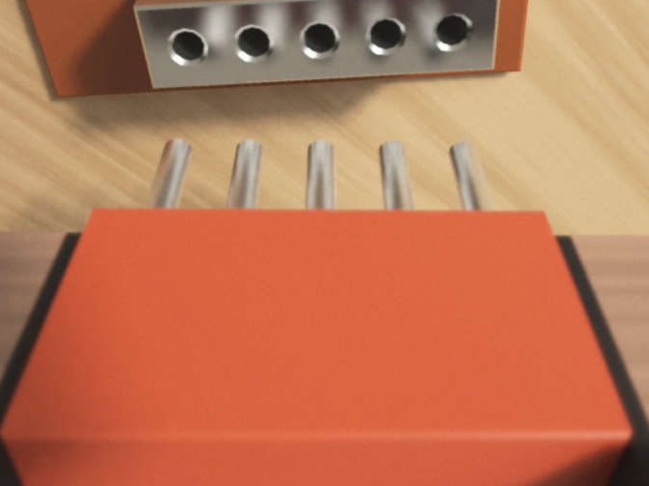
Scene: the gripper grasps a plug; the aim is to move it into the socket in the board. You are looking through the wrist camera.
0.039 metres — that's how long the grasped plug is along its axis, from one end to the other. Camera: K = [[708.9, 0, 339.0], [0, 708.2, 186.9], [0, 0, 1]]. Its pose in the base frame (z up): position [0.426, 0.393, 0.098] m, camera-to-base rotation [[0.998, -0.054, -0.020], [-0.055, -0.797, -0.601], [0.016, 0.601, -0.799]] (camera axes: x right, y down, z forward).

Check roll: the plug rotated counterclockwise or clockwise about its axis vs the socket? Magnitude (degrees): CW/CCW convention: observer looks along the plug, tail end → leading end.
4° clockwise
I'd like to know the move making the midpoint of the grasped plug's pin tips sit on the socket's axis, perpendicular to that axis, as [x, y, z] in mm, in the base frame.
[0.3, 7.7, 0.0]
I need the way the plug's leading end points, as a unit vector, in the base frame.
[0.00, 0.00, -1.00]
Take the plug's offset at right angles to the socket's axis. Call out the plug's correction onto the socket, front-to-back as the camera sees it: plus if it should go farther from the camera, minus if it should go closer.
-7.7 mm
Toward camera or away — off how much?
7.7 mm away from the camera.
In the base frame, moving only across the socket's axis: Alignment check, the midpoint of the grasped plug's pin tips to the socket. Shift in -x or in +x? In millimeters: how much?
0.3 mm +x
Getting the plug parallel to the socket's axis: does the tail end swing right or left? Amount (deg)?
0°
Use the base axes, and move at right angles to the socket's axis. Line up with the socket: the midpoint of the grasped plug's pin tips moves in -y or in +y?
+y
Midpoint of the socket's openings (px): (319, 40)
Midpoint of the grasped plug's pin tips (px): (321, 151)
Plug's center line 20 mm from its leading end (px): (320, 275)
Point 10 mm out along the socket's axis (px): (319, 79)
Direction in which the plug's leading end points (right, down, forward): [-0.02, -0.60, 0.80]
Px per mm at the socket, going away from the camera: 7.7
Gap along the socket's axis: 12.5 mm
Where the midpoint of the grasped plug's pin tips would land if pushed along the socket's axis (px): (321, 96)
